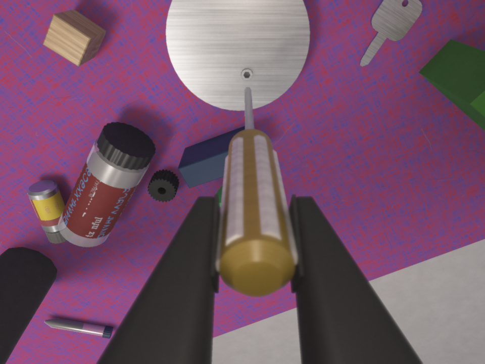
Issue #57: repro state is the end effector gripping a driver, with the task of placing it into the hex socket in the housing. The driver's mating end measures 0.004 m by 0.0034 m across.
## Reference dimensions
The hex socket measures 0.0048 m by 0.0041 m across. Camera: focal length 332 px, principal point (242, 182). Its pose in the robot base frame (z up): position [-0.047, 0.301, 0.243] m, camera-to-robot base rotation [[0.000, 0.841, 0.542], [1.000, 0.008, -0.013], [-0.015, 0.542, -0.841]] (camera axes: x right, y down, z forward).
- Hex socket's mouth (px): (246, 74)
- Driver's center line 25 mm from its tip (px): (248, 102)
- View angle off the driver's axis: 15°

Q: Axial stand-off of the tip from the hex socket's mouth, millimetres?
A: Hard to tell from nearly end-on: about 27 to 51 mm. A side view would settle it.
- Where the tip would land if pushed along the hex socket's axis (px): (247, 74)
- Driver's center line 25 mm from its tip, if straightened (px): (247, 104)

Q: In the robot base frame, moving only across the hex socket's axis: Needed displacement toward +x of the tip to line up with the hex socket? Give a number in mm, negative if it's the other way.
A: 0.0

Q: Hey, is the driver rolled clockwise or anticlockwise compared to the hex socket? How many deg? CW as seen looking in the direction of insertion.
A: Can't tell exactly from this view: probably between 14° clockwise and 26° anticlockwise. I'd look again from closer, or from another side.

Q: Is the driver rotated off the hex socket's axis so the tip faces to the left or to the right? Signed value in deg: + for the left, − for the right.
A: 1

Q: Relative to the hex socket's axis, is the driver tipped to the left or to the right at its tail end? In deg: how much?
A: Right, 1°

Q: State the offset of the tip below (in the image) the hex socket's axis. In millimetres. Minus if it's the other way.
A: 0.0

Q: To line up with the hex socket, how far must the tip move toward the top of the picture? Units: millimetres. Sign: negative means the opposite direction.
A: 0.0

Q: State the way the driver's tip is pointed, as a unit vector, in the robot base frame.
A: [0.04, -0.02, -1.00]

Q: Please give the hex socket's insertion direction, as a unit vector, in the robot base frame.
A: [0.00, 0.00, -1.00]

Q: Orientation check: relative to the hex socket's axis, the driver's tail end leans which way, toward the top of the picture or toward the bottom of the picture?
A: Up

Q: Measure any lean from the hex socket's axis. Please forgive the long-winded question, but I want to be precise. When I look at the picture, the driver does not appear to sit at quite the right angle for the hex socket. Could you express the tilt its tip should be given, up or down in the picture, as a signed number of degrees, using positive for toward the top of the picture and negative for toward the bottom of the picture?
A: +2°
